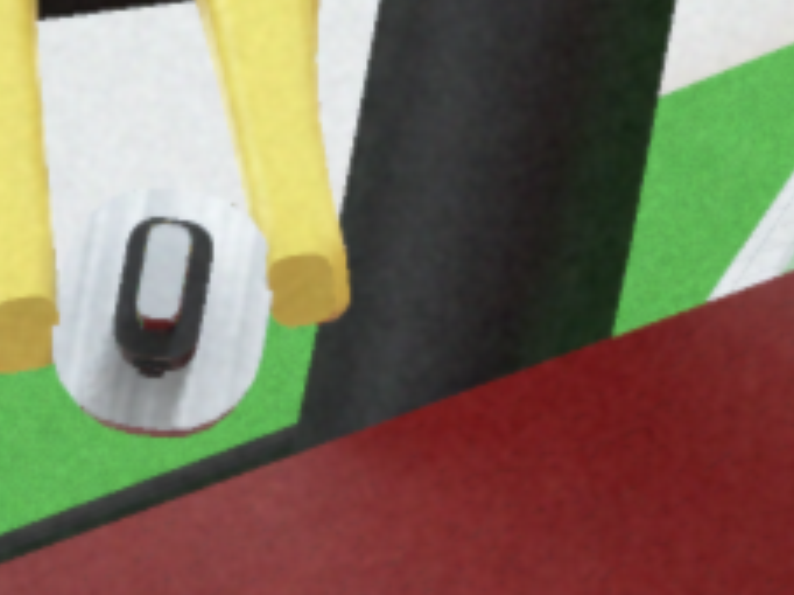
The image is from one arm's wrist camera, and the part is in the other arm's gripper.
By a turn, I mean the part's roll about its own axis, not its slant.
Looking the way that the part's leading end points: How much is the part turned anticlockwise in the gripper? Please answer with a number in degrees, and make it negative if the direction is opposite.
17.3
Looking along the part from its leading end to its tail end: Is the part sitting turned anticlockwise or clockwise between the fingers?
clockwise
